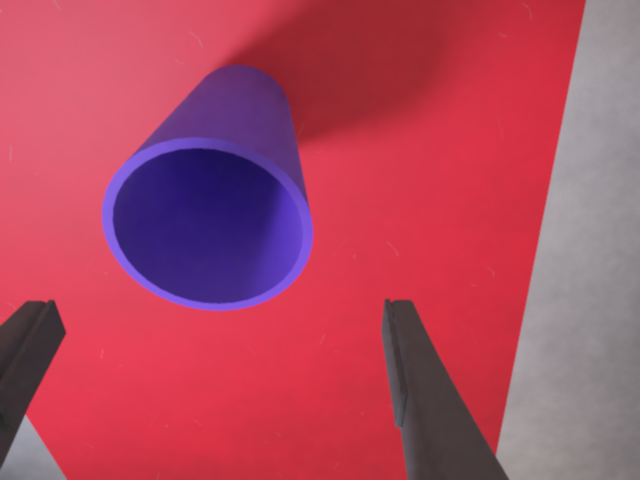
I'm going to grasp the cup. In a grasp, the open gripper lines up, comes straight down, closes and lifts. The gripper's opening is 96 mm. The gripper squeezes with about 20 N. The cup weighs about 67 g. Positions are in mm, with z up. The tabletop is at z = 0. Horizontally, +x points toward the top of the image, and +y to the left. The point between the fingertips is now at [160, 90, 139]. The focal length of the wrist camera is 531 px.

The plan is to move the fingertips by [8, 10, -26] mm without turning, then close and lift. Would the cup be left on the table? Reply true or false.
true

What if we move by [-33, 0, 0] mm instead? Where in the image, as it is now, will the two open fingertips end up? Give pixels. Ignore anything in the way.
[89, 388] and [375, 387]

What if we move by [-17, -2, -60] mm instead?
[134, 244] and [368, 244]
